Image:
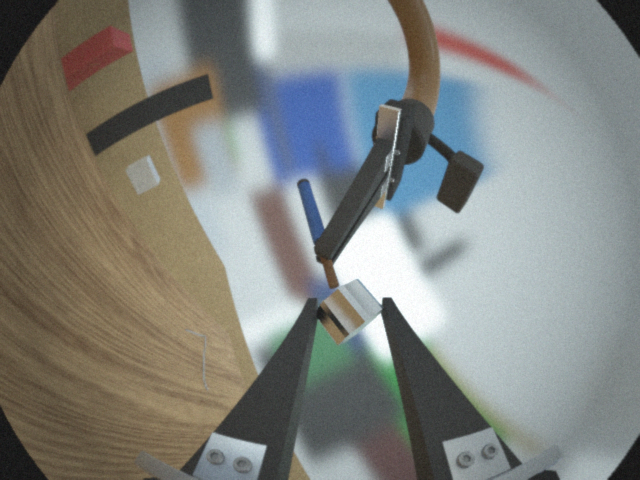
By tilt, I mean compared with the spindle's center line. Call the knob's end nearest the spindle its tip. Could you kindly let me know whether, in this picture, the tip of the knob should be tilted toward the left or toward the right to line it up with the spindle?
The tip should be tilted toward the right.
